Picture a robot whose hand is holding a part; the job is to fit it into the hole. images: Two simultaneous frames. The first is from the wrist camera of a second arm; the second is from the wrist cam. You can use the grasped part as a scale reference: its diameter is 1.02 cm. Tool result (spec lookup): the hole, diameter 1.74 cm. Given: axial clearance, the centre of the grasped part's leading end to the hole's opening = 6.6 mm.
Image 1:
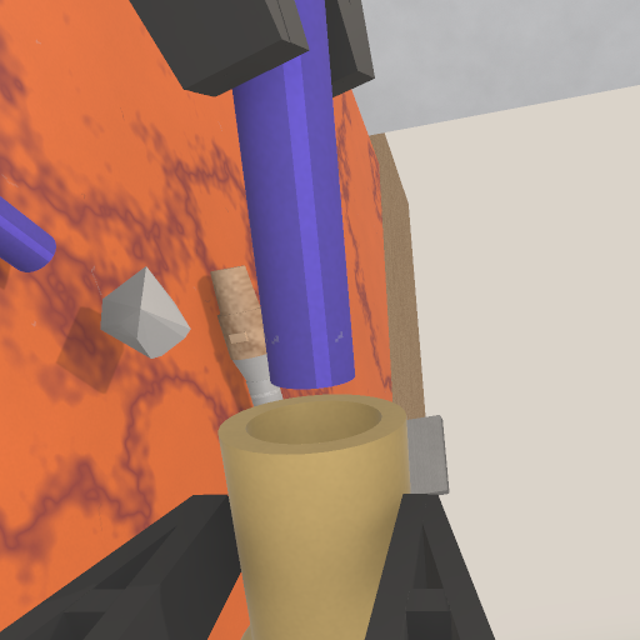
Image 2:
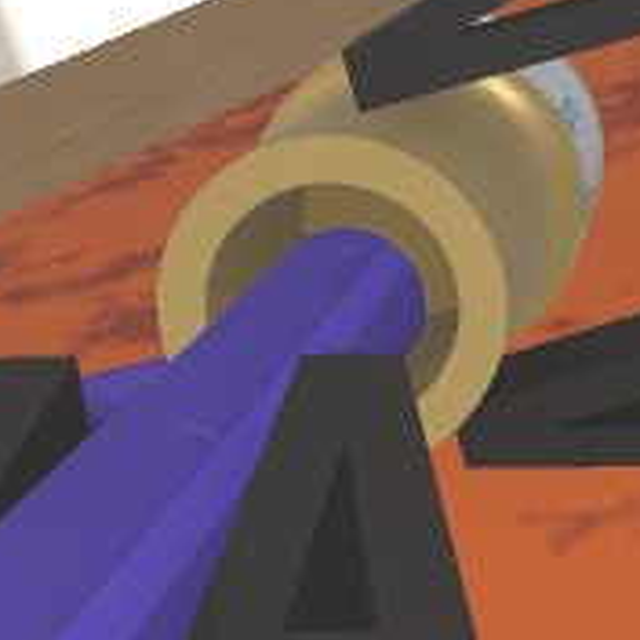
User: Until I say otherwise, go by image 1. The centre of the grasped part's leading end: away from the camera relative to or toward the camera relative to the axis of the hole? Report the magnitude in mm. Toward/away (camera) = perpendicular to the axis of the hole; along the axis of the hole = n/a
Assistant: toward, 3.0 mm
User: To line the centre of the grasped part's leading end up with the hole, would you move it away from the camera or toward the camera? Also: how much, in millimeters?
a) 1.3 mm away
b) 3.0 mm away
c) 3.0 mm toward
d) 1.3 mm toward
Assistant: b
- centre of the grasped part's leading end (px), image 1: [313, 377]
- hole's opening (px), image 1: [315, 420]
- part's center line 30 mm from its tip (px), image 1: [285, 109]
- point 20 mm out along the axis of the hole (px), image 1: [298, 264]
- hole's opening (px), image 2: [332, 307]
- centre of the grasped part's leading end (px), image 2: [346, 305]
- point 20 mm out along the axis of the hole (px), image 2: [259, 395]
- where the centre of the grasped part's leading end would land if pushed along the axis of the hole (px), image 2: [366, 281]
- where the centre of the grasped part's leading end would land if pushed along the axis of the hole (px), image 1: [318, 427]
